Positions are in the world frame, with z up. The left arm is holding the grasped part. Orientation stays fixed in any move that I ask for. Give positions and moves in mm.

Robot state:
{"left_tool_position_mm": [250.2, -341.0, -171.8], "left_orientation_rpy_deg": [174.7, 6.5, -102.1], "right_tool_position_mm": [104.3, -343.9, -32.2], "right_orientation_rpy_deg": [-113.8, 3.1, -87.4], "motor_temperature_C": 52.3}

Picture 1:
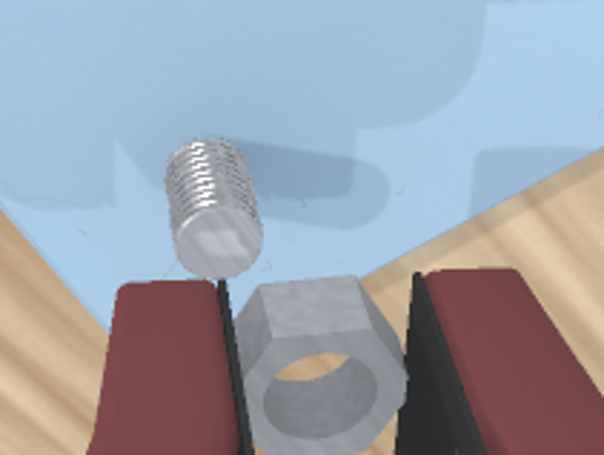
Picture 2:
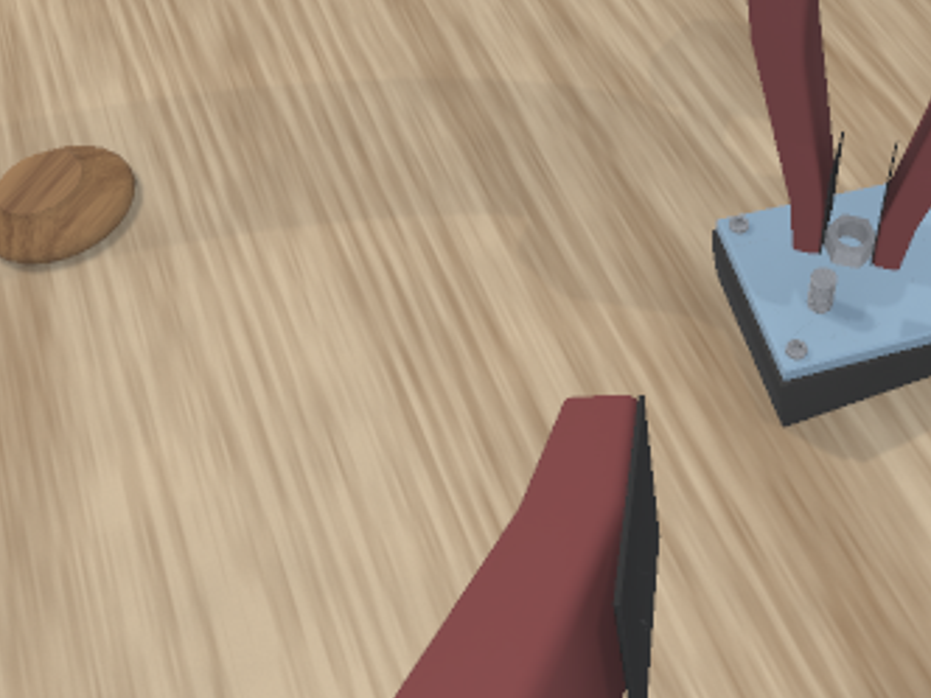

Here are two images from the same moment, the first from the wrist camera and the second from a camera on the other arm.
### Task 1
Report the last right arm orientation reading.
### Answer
[-113.8, 3.1, -87.4]
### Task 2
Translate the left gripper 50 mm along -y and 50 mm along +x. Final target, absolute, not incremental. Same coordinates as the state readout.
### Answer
[300.2, -391.0, -171.8]
